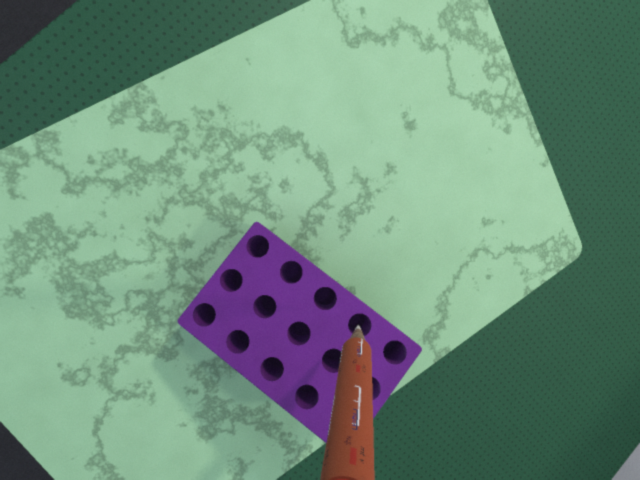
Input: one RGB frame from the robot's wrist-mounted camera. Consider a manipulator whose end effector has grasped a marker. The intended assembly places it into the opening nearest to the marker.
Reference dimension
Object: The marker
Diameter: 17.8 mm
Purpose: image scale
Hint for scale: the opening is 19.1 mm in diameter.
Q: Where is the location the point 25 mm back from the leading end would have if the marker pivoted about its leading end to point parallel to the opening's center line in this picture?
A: (362, 333)
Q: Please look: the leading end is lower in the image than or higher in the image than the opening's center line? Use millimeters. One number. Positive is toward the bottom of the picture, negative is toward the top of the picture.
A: -4
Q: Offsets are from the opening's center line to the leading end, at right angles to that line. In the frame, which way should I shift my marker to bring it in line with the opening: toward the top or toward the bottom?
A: bottom
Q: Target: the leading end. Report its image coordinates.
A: (358, 326)
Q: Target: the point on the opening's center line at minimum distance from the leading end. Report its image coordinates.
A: (365, 333)
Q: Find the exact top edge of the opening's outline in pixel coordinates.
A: (359, 313)
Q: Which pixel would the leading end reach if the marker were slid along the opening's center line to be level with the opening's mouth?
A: (353, 319)
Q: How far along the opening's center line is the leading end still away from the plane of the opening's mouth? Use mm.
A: Hard to tell from nearly end-on: probably 29 to 58 mm. A side view would help.
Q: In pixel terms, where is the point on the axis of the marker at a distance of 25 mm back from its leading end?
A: (357, 342)
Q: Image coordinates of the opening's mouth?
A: (359, 325)
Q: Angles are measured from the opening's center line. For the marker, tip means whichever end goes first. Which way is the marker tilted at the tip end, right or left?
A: Right
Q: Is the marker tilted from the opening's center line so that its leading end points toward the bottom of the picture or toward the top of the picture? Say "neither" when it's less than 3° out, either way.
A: Up
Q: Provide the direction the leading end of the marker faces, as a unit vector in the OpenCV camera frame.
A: [0.14, -0.14, 0.98]
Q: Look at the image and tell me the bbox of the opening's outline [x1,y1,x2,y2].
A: [348, 313, 371, 337]
